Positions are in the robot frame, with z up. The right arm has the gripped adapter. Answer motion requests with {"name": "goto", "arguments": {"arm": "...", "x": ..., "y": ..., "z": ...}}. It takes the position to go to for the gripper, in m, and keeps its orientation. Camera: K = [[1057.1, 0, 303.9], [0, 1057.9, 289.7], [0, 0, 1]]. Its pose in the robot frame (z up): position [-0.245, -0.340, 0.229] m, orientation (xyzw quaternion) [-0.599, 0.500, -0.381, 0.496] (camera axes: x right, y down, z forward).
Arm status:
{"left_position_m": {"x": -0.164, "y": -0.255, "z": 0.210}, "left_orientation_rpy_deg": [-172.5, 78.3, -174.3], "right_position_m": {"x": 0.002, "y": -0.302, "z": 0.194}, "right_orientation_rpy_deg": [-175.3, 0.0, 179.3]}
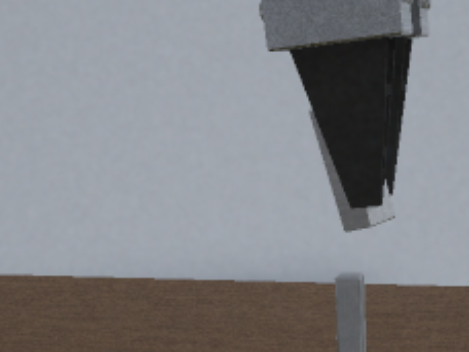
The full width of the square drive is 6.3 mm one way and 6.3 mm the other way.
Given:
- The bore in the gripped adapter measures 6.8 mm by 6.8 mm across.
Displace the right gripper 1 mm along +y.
{"name": "goto", "arguments": {"arm": "right", "x": 0.002, "y": -0.301, "z": 0.194}}
